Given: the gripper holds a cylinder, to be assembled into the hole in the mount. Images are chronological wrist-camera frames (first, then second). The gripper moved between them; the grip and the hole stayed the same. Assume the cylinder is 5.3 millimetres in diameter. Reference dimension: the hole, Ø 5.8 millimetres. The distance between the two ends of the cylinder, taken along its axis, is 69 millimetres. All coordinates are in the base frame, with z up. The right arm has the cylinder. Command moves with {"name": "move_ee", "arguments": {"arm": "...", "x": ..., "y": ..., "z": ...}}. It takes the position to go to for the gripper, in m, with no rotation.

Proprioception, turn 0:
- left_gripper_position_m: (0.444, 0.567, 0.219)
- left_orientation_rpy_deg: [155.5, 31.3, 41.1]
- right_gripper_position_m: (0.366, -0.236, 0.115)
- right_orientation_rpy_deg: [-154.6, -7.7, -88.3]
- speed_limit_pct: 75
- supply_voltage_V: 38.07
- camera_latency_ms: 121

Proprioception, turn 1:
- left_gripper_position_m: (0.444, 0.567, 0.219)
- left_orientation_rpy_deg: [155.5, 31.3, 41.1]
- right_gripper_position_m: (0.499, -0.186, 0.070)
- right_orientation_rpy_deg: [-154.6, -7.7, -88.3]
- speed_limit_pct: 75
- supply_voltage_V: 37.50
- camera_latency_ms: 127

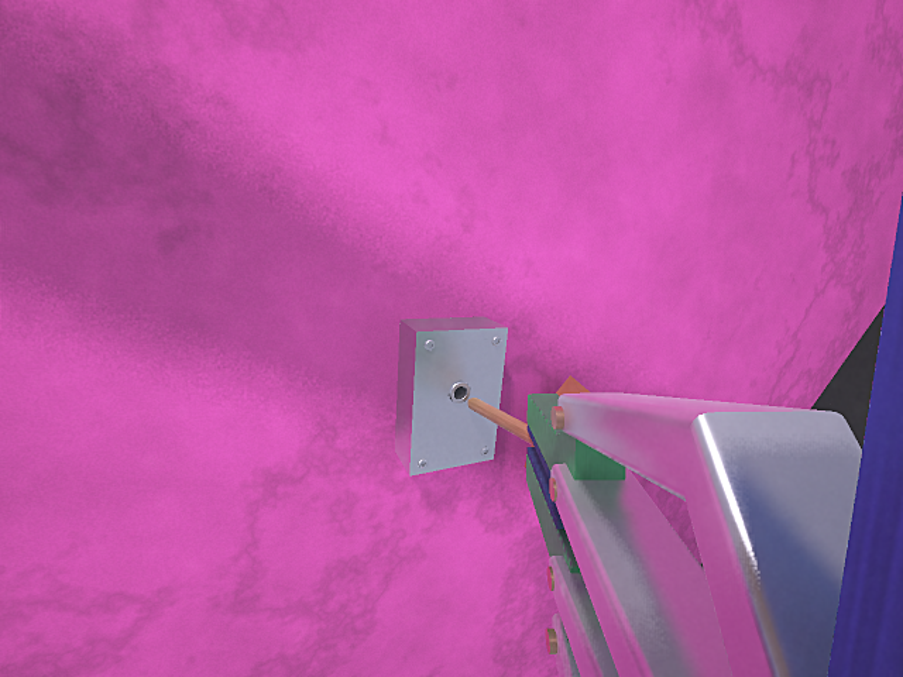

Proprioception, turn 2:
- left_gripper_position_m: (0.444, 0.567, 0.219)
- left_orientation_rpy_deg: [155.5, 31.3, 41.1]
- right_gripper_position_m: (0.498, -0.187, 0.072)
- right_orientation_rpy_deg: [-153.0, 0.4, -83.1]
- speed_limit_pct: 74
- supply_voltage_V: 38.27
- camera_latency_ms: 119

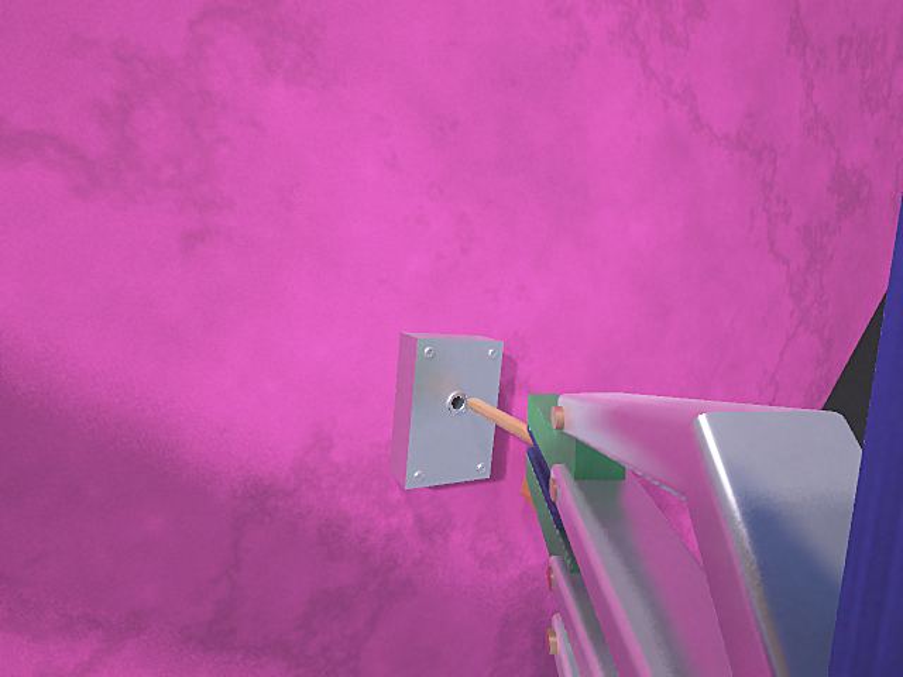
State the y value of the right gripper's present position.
-0.187
